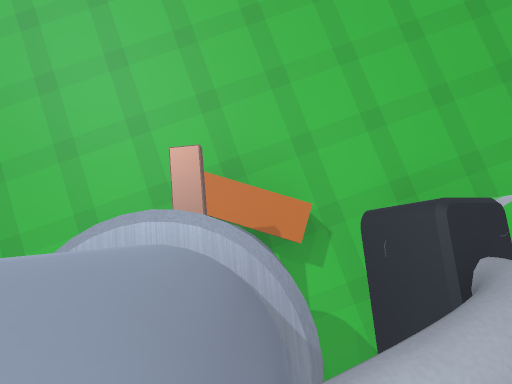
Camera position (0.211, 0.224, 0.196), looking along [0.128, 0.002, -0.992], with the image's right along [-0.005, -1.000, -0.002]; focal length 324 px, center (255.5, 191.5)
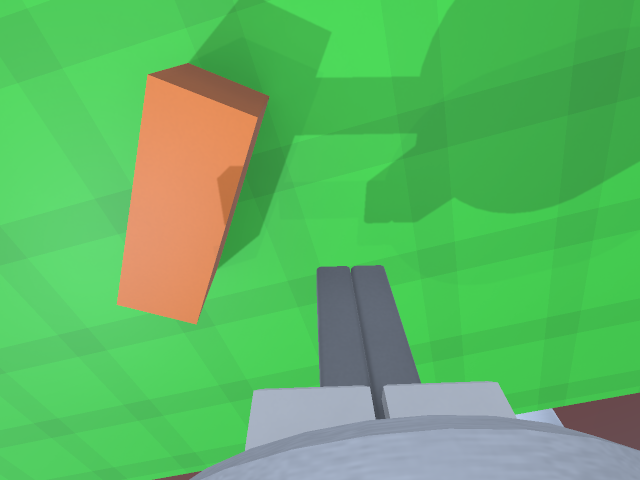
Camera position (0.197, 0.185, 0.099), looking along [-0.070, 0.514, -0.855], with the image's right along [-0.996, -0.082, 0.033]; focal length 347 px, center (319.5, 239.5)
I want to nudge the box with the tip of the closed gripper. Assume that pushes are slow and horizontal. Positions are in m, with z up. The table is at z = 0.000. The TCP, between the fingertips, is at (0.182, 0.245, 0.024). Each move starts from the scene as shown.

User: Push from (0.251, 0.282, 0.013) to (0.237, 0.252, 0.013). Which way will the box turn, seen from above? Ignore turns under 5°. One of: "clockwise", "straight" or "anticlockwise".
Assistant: straight

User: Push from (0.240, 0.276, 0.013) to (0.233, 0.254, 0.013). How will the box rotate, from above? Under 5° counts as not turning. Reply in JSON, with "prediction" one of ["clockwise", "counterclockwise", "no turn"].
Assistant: {"prediction": "no turn"}
